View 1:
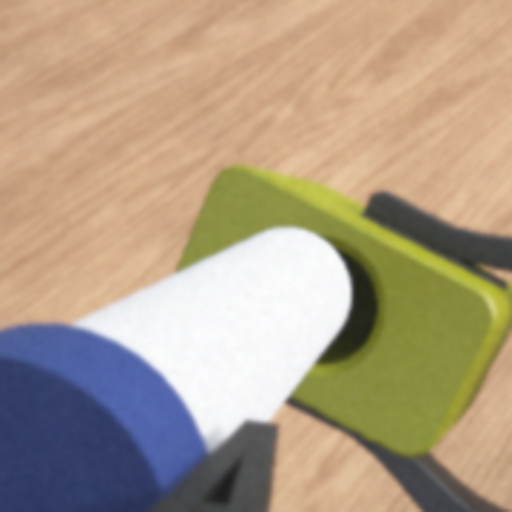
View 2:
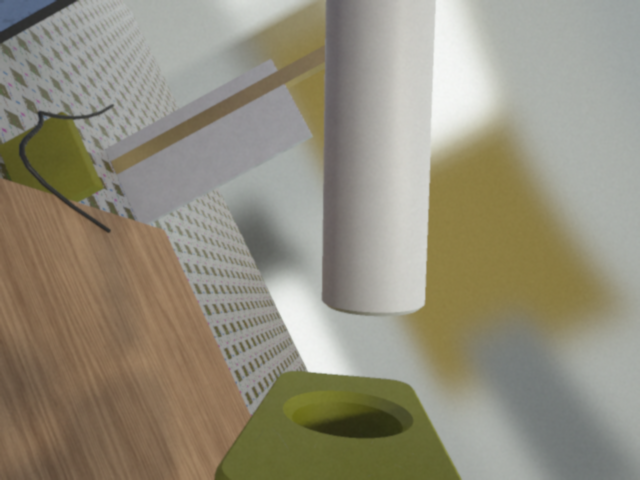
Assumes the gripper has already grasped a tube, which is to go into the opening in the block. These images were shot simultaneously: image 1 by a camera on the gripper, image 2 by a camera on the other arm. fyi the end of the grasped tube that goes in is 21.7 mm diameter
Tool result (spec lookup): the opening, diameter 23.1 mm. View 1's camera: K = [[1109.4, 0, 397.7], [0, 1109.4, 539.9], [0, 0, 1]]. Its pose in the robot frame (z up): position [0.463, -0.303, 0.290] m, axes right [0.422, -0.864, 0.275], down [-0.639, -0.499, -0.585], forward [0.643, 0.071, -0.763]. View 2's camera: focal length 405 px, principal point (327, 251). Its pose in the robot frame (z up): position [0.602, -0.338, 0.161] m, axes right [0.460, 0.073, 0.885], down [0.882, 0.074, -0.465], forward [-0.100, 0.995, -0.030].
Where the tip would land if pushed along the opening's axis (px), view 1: (321, 287)
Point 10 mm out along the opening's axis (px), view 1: (304, 309)
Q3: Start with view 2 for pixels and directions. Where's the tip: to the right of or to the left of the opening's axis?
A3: Right
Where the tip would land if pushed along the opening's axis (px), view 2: (364, 410)
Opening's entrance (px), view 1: (318, 306)
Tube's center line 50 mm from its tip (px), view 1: (222, 345)
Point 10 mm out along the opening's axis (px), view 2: (351, 362)
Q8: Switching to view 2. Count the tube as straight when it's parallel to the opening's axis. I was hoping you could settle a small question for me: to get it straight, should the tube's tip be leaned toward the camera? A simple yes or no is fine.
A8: Yes
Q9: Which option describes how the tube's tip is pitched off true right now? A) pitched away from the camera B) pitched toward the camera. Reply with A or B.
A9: A
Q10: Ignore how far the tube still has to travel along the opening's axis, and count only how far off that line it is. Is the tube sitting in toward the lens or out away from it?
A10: out
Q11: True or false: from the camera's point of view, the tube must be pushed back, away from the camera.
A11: False
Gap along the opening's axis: 22.4 mm
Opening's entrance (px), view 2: (347, 410)
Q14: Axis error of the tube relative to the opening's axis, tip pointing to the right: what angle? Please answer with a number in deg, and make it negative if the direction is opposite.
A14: +2.8
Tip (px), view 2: (372, 304)
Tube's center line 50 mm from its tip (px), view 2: (378, 60)
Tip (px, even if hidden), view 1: (289, 291)
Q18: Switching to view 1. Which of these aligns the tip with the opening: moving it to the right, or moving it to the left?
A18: Left
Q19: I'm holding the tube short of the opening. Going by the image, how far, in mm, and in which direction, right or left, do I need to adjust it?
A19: 0.7 mm, left
